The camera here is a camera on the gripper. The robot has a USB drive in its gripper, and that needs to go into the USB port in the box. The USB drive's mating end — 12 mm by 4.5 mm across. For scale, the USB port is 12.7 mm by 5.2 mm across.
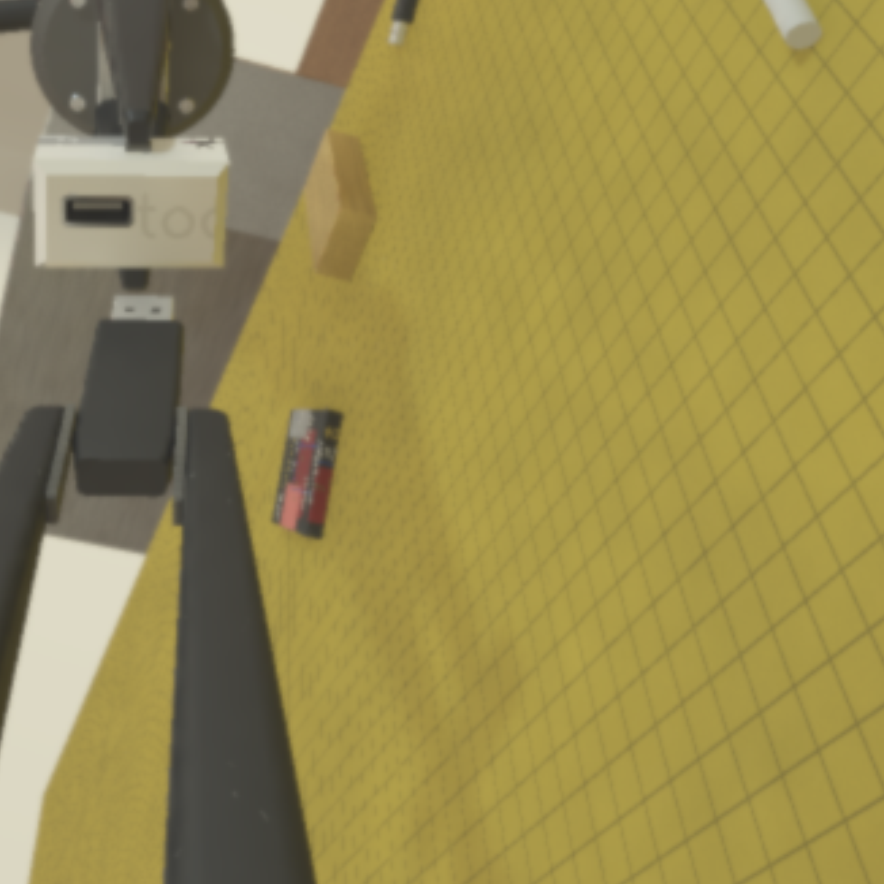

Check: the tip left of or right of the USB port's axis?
right
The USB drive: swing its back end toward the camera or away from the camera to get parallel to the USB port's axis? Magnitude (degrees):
toward, 3°
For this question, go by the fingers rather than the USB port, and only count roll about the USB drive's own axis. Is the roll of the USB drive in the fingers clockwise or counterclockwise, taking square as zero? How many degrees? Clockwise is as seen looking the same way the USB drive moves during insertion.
0°
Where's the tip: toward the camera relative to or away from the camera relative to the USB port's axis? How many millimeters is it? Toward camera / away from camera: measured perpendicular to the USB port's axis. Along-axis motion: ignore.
away, 20.6 mm
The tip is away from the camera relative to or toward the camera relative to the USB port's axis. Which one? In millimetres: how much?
away, 20.6 mm
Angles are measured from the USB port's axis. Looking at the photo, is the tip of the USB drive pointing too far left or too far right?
It's pointing too far right.
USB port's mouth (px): [97, 211]
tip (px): [144, 304]
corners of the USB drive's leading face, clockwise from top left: [115, 294], [174, 295], [173, 314], [115, 313]
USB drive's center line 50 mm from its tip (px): [122, 466]
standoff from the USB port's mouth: 0.7 mm
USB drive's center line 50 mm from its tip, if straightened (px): [149, 455]
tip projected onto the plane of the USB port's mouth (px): [144, 303]
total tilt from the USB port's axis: 6°
